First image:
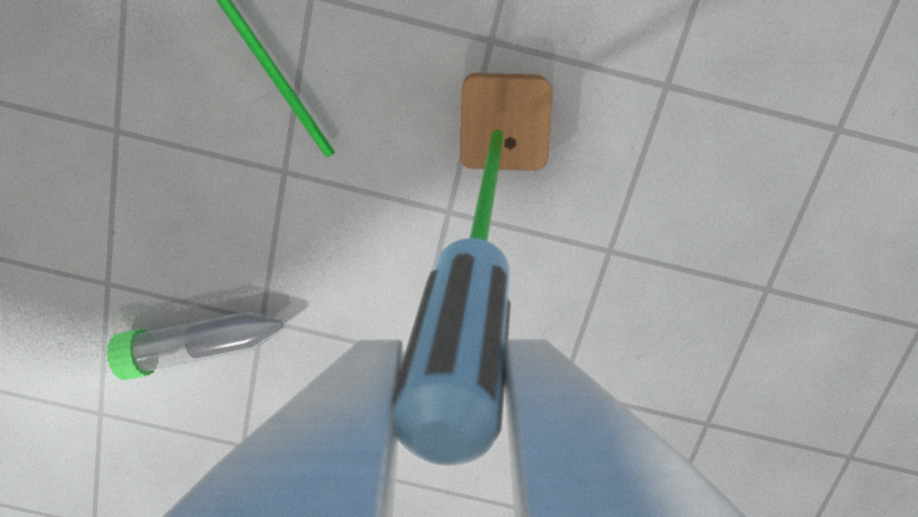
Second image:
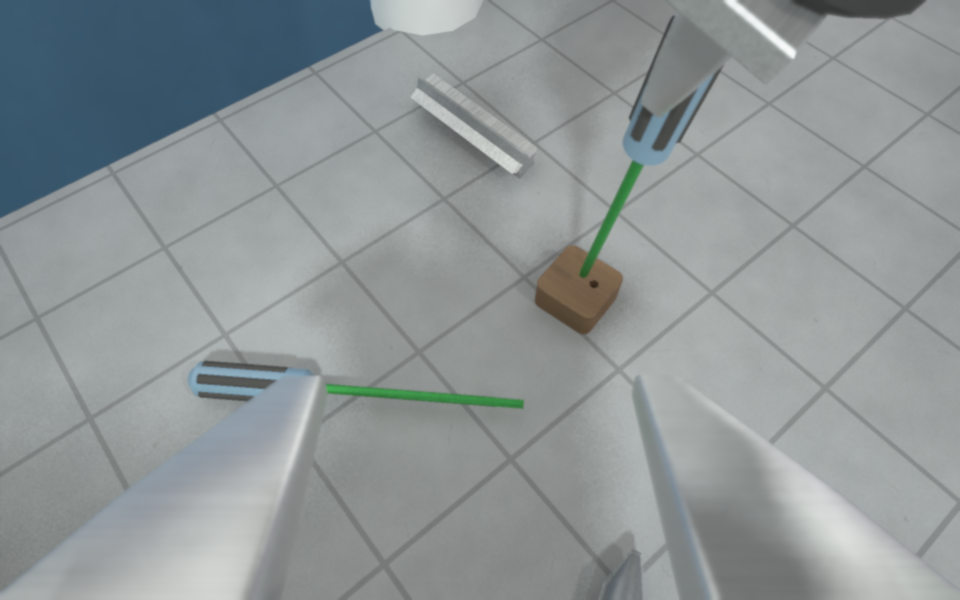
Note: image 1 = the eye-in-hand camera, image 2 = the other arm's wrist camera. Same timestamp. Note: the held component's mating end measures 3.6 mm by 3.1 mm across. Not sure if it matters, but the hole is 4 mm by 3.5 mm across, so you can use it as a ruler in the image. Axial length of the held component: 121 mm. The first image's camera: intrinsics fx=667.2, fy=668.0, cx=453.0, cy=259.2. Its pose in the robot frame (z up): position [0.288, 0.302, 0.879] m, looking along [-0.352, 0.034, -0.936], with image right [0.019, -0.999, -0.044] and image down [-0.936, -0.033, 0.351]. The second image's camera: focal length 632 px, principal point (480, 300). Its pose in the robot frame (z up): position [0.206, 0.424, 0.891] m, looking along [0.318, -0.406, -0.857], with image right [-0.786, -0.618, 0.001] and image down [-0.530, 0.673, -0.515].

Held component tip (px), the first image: (497, 134)
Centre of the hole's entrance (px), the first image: (510, 143)
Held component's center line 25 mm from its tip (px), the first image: (492, 165)
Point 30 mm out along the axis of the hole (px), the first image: (514, 165)
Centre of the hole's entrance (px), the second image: (594, 284)
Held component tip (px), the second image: (583, 274)
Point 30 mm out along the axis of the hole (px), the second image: (607, 237)
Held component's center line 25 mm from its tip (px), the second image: (598, 242)
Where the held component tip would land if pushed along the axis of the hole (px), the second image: (580, 285)
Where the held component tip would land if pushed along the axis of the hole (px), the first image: (497, 129)
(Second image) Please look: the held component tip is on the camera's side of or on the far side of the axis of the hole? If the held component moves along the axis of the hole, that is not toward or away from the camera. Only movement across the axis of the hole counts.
Camera's side
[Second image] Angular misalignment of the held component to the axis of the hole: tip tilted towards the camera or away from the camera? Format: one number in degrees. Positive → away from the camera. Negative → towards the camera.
6
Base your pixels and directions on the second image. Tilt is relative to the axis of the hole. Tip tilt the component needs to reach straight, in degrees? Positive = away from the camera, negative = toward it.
-6°
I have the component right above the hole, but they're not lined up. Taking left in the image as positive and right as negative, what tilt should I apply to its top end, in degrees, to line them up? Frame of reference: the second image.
6°
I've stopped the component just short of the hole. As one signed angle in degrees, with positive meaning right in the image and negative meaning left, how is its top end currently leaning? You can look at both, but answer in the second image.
6°
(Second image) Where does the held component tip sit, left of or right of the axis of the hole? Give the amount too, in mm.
4.9 mm left
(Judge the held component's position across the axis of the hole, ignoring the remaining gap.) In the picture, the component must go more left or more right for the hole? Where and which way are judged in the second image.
More right
